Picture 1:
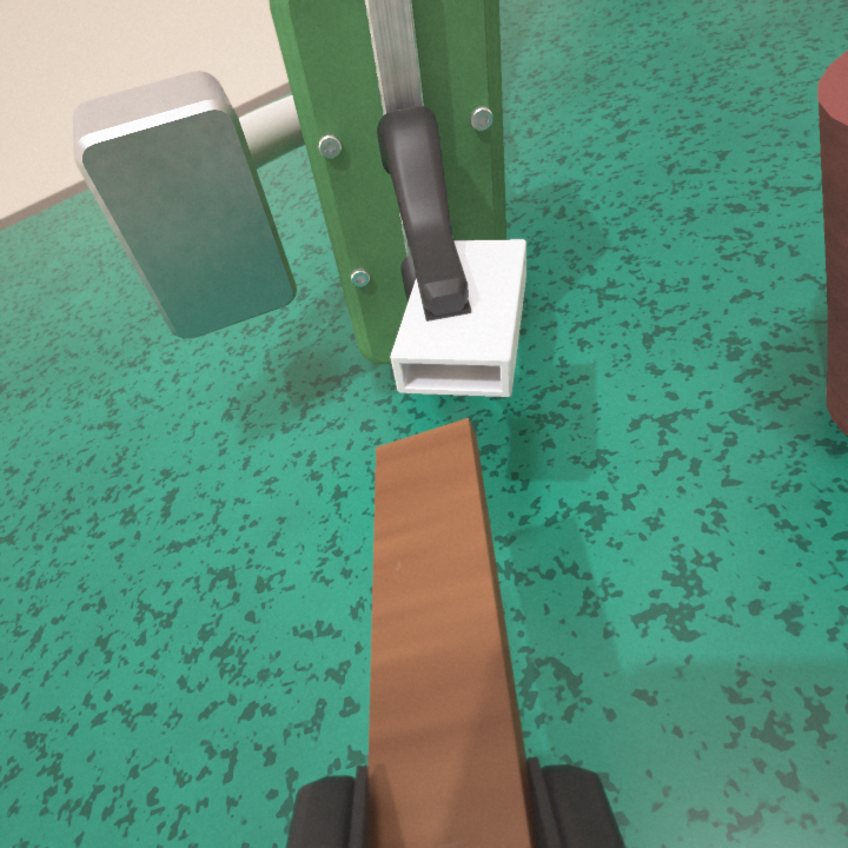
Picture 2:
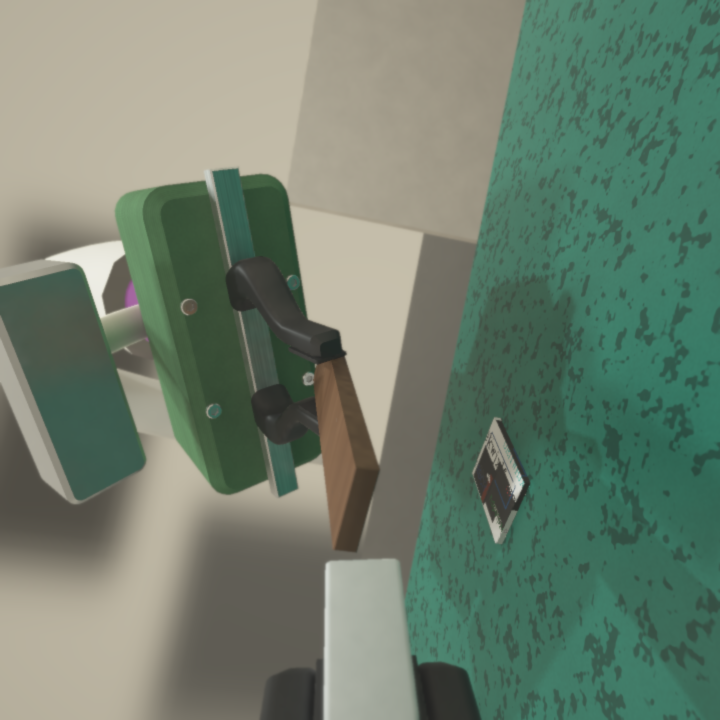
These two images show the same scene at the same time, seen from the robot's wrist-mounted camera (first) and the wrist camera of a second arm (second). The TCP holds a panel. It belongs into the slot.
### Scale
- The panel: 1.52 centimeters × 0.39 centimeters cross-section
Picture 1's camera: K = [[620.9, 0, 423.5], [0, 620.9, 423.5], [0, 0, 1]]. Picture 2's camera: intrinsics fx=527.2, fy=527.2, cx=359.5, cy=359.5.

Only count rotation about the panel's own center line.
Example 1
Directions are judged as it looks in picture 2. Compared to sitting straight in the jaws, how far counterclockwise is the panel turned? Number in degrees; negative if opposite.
-21

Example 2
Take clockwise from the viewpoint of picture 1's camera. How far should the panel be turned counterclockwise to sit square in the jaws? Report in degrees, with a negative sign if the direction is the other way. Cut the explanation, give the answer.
-21
